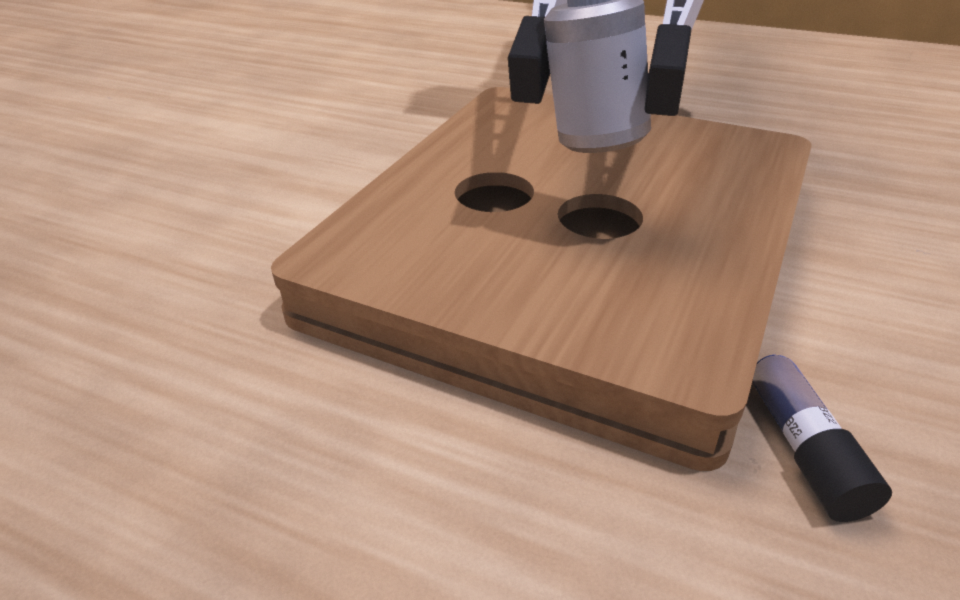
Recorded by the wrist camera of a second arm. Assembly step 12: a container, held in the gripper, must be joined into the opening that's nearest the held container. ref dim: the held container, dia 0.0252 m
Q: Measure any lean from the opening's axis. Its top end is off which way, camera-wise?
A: Away from the camera.

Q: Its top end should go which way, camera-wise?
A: Toward the camera.

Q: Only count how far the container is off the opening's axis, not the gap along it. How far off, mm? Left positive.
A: 0.8 mm

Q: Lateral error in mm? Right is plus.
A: -0.8 mm

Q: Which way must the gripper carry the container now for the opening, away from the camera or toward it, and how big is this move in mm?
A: Away from the camera, 6.0 mm.

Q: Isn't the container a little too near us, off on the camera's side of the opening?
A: Yes

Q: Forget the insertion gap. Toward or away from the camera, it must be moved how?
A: Away from the camera

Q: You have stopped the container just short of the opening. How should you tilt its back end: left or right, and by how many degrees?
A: Right, 11°

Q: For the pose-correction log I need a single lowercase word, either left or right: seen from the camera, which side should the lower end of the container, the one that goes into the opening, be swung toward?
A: left

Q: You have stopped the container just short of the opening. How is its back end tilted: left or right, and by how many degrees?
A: Left, 11°
